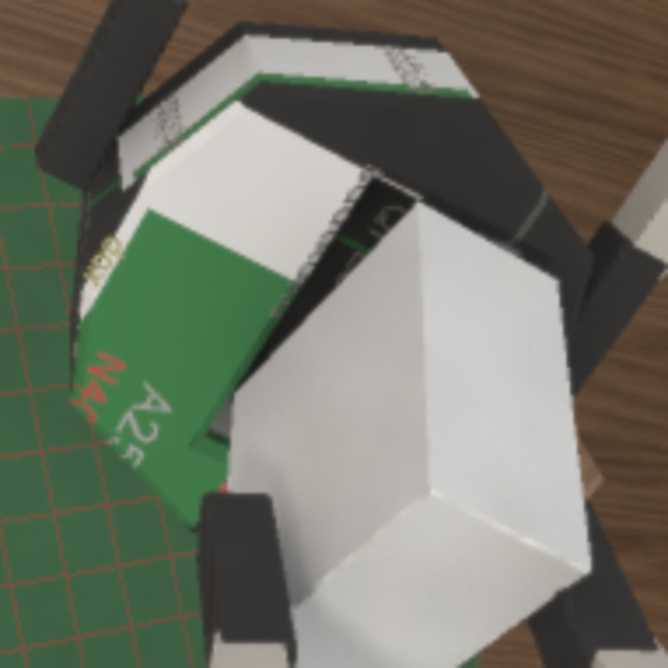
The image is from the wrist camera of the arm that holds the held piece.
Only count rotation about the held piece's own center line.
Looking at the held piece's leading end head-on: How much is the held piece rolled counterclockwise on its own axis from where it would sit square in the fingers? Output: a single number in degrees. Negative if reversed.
29
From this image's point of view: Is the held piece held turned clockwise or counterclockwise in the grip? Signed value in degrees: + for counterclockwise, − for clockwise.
-29
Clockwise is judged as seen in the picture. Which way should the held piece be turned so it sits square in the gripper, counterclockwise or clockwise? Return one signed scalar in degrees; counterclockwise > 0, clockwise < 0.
29
